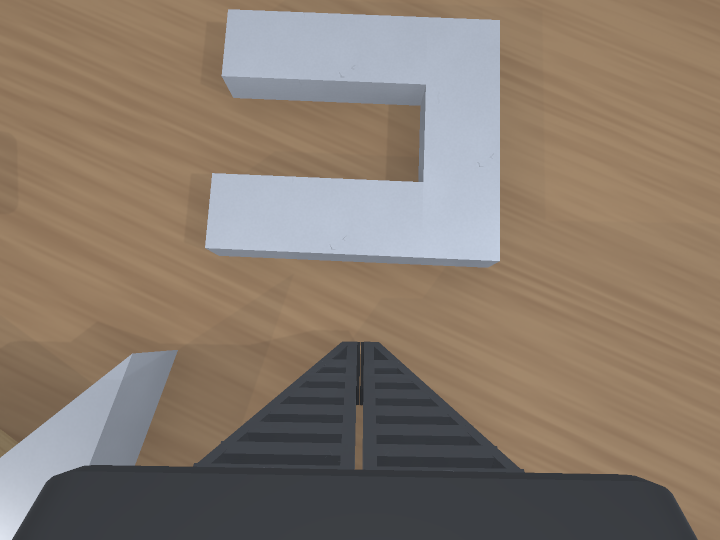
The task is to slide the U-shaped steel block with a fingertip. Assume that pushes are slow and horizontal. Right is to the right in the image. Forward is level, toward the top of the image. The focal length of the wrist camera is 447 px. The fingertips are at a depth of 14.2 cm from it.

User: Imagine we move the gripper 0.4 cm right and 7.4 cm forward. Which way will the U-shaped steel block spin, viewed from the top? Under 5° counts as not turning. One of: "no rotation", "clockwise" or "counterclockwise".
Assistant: no rotation

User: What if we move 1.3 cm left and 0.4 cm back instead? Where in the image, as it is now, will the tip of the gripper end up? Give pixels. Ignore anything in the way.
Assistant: (320, 363)

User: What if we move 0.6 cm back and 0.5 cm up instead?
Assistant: (360, 370)
